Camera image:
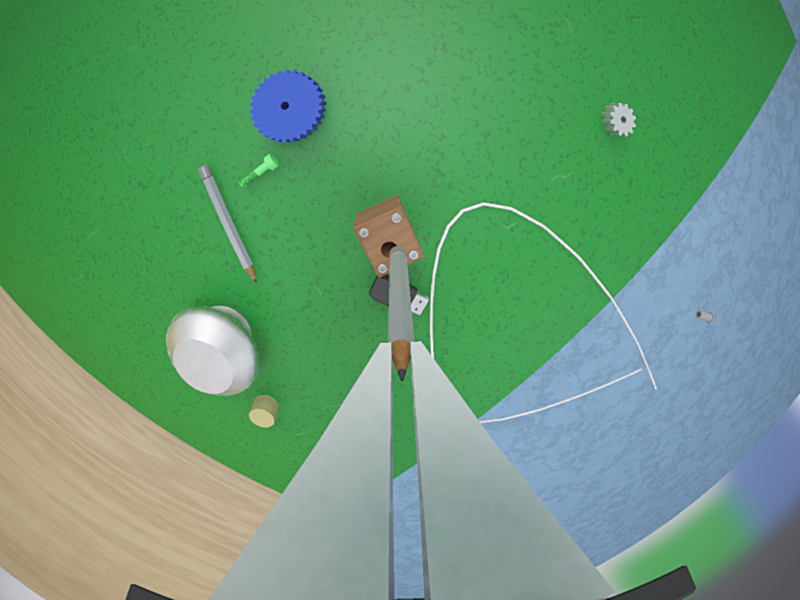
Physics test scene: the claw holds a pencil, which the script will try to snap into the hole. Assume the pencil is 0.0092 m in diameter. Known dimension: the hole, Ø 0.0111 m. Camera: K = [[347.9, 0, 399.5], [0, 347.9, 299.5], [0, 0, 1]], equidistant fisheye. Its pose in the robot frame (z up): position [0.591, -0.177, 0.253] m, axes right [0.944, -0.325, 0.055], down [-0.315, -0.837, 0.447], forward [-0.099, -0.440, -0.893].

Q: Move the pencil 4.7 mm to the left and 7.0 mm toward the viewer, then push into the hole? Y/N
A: No. That move goes the wrong way. Swing the pencil's back end 2 deg to the right, pivoting on its leading end. Shift the pencil 4.7 mm to the left and 7.0 mm away from the viewer. Then guide it straight in.
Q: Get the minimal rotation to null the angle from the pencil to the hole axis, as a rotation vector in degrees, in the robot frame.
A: [-1, 3, 0]
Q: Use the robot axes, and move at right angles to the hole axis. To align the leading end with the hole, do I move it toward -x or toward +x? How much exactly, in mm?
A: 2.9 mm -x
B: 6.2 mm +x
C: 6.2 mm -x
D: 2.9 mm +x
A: C
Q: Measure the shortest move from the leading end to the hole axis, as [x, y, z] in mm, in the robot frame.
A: [-6.2, -5.8, 0.0]
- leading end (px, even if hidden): (397, 253)
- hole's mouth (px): (389, 249)
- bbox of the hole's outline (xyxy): [380, 241, 398, 257]
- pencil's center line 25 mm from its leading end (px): (398, 271)
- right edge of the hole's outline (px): (398, 248)
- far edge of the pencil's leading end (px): (398, 259)
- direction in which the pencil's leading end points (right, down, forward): [-0.02, -0.47, 0.88]
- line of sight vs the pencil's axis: 21 deg
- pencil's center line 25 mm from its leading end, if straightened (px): (400, 270)
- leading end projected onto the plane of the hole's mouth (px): (395, 238)
